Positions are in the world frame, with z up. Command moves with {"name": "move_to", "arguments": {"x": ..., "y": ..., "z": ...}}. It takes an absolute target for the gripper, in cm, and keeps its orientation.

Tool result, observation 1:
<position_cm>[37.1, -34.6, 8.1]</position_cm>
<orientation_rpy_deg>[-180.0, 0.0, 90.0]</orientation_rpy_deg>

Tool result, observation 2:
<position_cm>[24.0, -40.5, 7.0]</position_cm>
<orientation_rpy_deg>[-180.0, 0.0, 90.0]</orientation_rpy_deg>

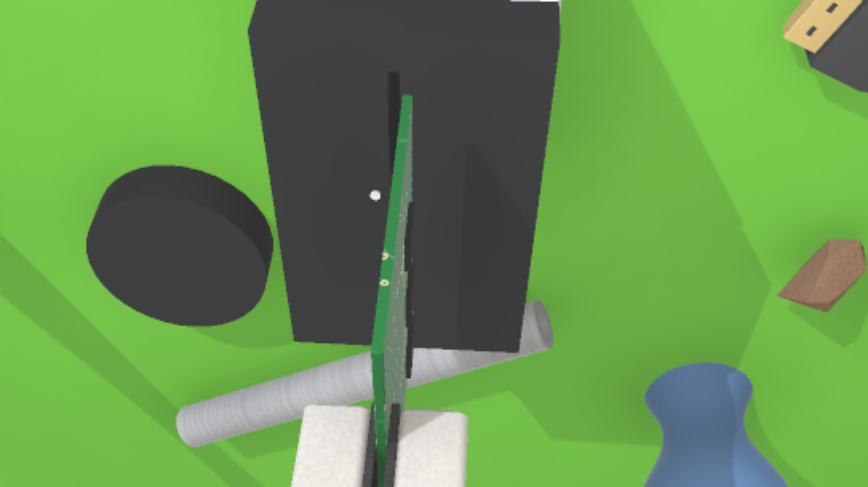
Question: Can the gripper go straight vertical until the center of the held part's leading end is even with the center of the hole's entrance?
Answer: {"name": "move_to", "arguments": {"x": 24.0, "y": -40.5, "z": 6.1}}
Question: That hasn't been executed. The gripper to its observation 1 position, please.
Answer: {"name": "move_to", "arguments": {"x": 37.1, "y": -34.6, "z": 8.1}}
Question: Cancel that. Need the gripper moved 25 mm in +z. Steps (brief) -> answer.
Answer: Now at [24.0, -40.5, 7.0]
Move by [0.0, 0.0, 2.5]
x: 24.0 + 0.0 = 24.0
y: -40.5 + 0.0 = -40.5
z: 7.0 + 2.5 = 9.5
So: {"name": "move_to", "arguments": {"x": 24.0, "y": -40.5, "z": 9.5}}
